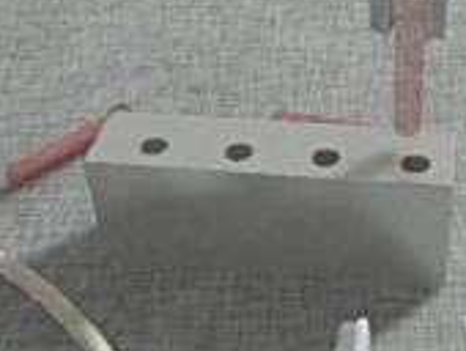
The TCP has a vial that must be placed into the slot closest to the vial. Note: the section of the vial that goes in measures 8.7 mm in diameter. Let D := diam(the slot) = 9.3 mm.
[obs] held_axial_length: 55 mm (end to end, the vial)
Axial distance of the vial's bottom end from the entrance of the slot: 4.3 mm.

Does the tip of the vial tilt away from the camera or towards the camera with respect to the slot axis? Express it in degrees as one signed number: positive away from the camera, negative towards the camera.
0

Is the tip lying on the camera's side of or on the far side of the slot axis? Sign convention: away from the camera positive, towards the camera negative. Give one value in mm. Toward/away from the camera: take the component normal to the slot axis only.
9

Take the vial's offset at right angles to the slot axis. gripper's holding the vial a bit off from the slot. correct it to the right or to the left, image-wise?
to the right

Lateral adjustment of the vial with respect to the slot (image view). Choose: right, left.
Right

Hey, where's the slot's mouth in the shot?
(415, 163)

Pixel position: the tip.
(406, 134)

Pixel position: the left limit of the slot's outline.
(399, 163)

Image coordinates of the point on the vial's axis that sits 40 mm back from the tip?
(411, 17)

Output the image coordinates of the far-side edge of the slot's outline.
(415, 154)

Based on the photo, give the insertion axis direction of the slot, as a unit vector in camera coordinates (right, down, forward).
[0.03, 0.79, 0.61]

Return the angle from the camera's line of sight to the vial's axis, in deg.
54°

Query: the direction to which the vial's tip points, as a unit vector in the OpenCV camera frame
[0.02, 0.79, 0.61]

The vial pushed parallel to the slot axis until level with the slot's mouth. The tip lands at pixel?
(406, 146)
